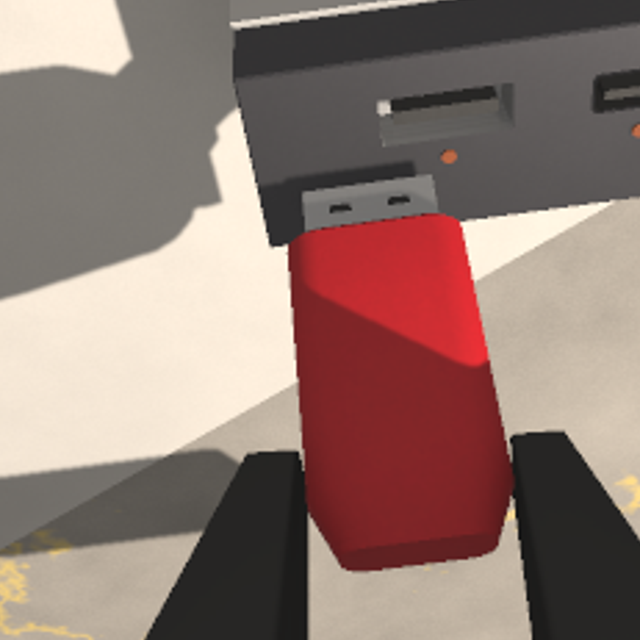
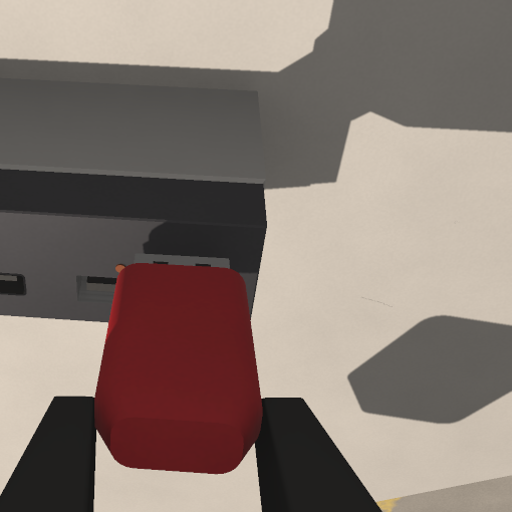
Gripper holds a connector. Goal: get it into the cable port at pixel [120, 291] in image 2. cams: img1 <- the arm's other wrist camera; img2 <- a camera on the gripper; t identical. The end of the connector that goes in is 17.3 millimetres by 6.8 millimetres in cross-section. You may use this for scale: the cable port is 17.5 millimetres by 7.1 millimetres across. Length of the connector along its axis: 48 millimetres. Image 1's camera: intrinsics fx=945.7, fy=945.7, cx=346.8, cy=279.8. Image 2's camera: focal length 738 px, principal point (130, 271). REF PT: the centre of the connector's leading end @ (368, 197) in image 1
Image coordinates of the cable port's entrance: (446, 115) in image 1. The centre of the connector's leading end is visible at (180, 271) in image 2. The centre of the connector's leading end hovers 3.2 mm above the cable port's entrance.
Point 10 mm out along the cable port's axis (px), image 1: (459, 159)
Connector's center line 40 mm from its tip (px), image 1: (408, 478)
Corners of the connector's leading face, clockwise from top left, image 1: (301, 191), (431, 172), (432, 204), (308, 221)
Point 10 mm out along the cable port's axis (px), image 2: (115, 327)
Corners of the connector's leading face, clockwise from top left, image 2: (135, 252), (229, 257), (225, 290), (134, 284)
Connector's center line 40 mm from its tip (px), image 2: (177, 405)
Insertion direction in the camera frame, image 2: [0.08, -0.67, 0.74]
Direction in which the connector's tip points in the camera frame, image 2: [0.07, -0.46, 0.88]
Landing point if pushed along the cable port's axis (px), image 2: (181, 260)
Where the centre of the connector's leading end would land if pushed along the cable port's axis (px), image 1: (366, 183)
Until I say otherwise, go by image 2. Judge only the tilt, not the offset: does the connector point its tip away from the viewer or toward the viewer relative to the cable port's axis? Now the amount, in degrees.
Away, 14°
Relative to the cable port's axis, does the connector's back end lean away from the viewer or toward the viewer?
Toward
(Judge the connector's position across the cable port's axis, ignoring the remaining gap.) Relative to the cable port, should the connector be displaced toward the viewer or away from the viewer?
Away from the viewer
